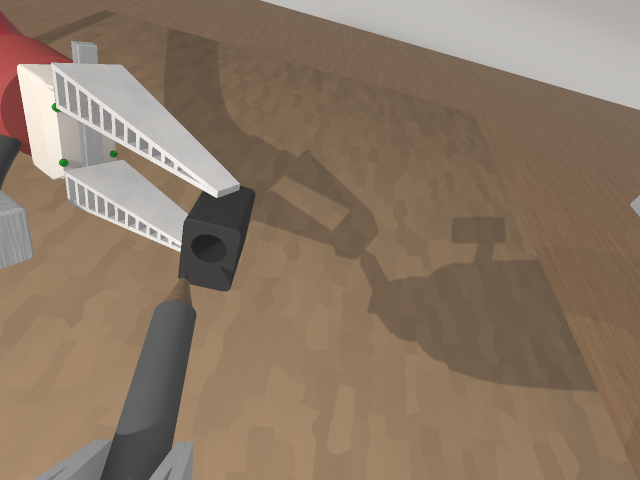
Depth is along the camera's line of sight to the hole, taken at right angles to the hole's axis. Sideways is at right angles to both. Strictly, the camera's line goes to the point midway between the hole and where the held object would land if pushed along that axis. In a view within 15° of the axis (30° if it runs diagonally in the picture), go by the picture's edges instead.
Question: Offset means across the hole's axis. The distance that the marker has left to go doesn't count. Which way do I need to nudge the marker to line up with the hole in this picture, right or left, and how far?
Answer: Right, 4.5 mm
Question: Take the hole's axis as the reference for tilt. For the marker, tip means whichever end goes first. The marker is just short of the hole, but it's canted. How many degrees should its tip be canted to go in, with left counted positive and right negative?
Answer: -7.7°
